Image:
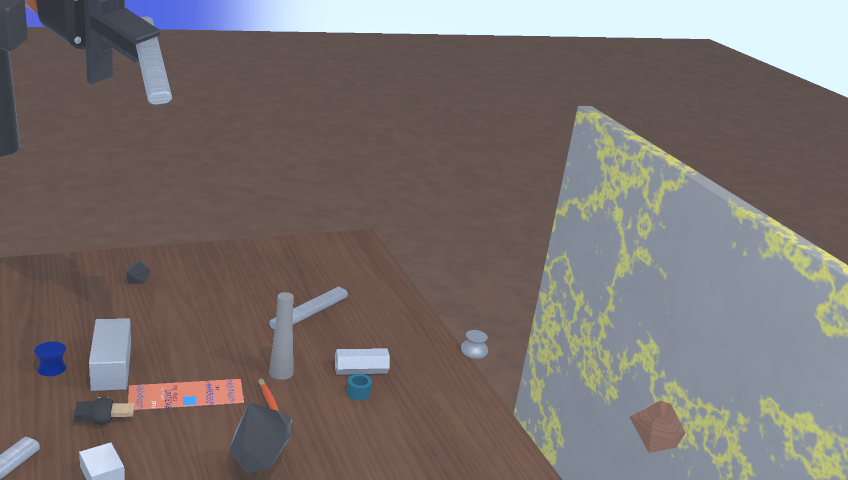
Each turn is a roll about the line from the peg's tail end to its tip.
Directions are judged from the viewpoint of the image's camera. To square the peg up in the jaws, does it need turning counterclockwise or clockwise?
Clockwise
